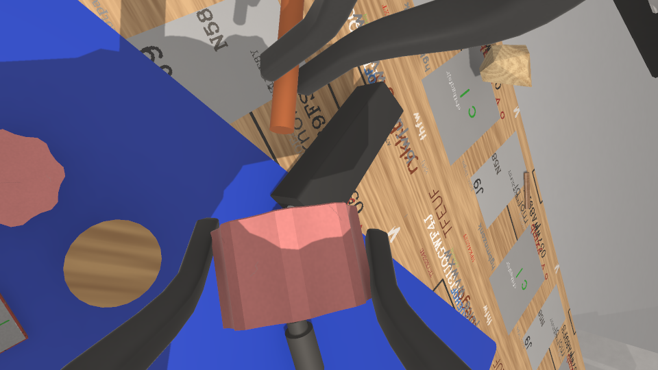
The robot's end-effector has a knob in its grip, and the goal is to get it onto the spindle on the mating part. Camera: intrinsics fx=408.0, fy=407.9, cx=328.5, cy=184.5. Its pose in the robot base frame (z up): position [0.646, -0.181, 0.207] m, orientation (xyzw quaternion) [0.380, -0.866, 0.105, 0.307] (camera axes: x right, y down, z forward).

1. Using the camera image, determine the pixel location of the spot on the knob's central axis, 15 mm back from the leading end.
(295, 282)

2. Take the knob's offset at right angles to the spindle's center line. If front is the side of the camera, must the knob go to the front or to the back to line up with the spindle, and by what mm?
To the front, 1.8 mm.

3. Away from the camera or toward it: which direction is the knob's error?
Away from the camera.

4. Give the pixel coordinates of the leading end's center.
(284, 219)

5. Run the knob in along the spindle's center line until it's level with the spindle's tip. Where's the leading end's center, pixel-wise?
(291, 133)

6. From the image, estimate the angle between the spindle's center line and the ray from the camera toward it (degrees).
72

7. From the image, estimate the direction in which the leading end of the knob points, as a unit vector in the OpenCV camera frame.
[-0.19, -0.96, 0.18]

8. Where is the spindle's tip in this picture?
(281, 130)

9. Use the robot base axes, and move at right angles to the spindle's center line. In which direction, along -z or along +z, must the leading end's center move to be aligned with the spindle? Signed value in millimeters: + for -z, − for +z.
-0.2

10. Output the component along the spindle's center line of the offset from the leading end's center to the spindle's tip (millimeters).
21.5

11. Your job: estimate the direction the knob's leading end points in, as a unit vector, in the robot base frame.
[0.71, -0.63, -0.31]

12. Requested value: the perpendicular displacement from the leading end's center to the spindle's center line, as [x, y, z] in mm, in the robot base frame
[2.5, 1.8, 0.2]

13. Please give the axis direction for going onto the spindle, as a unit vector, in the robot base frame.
[0.59, -0.79, -0.17]
